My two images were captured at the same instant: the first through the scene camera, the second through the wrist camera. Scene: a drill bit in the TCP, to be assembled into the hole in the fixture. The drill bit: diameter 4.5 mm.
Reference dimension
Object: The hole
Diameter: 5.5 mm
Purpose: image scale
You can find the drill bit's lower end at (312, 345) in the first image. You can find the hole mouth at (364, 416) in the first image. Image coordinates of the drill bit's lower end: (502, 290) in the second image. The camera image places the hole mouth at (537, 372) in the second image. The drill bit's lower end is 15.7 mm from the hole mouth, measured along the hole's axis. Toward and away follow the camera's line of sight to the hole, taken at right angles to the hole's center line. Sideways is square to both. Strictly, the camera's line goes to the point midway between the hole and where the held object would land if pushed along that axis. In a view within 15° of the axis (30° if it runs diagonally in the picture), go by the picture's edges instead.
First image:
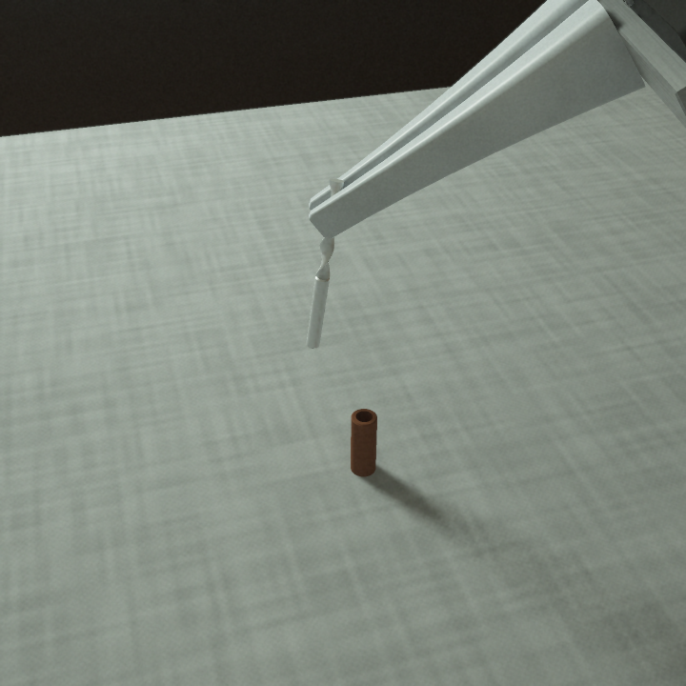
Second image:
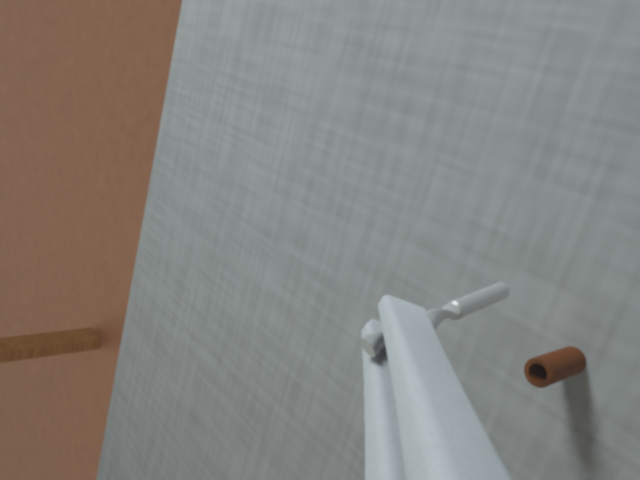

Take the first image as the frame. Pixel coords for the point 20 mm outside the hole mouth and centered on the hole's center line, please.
(365, 368)
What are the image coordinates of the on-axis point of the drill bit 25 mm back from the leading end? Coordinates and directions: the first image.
(321, 283)
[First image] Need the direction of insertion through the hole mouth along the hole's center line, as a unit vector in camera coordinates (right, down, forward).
[0.00, 0.80, 0.60]
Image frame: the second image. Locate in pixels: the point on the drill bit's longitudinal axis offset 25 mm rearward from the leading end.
(458, 308)
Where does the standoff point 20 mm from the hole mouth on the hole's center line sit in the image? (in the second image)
(502, 385)
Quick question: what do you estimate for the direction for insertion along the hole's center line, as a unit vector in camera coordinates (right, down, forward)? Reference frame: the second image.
[0.73, 0.00, 0.68]
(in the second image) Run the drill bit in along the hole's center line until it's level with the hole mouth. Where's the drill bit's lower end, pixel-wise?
(529, 286)
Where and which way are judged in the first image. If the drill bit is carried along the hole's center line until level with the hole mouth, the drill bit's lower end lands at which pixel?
(313, 381)
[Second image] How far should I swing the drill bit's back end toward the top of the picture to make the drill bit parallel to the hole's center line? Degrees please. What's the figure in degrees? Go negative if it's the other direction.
7
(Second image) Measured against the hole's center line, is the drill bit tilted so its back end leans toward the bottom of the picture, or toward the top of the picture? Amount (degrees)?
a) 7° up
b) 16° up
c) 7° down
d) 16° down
c
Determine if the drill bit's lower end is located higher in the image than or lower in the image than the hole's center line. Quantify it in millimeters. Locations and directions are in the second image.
23.8 mm higher
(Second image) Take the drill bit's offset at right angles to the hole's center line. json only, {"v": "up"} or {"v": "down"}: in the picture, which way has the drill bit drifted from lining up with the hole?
{"v": "up"}
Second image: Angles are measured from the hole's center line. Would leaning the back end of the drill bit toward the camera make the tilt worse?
Yes
